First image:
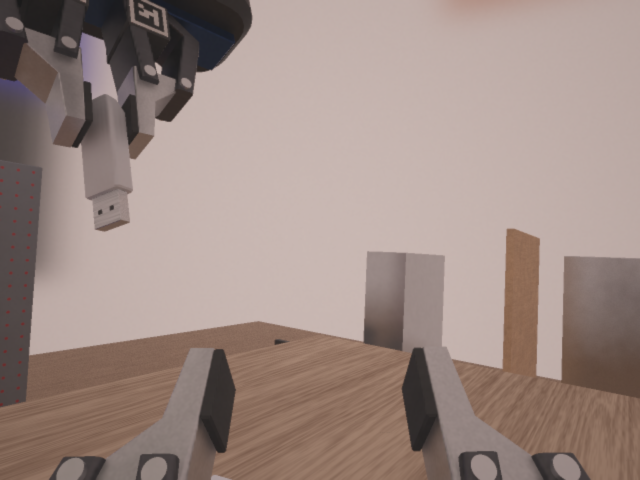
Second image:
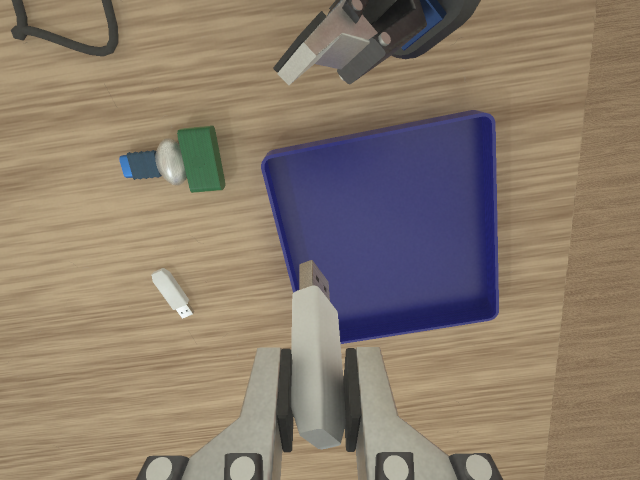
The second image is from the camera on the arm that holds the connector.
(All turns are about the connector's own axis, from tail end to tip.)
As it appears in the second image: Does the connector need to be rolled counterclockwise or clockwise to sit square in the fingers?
clockwise

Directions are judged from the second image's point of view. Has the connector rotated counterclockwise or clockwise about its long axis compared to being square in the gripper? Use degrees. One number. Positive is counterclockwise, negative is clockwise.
26
